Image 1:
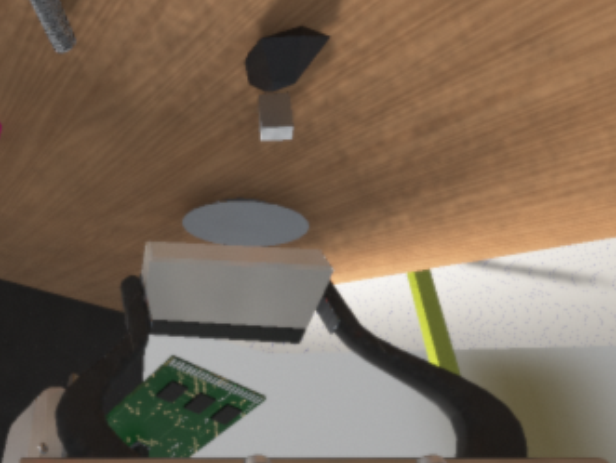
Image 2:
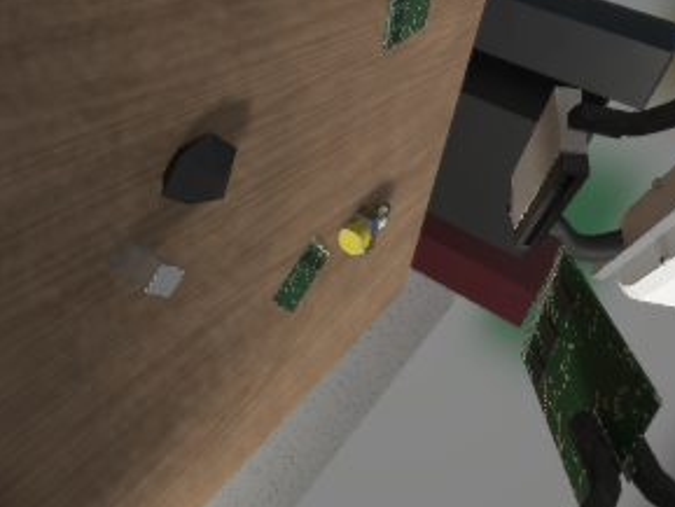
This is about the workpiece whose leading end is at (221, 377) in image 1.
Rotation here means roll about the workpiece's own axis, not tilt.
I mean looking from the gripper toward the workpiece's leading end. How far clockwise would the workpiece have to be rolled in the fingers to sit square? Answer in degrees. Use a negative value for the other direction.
-9
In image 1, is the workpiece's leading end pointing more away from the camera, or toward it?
toward
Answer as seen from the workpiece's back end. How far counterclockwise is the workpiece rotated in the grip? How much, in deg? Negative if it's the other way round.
-9
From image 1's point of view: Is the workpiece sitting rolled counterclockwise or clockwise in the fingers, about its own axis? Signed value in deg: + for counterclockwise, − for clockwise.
9
